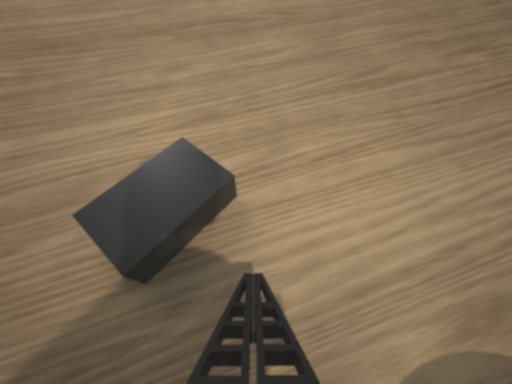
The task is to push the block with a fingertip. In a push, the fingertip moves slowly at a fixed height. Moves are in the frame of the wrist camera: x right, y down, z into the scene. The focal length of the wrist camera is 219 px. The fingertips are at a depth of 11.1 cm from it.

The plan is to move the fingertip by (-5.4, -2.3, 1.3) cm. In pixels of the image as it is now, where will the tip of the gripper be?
(158, 227)

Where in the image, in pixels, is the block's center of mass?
(165, 204)

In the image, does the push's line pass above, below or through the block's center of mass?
Below it

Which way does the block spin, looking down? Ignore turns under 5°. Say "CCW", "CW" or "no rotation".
CW
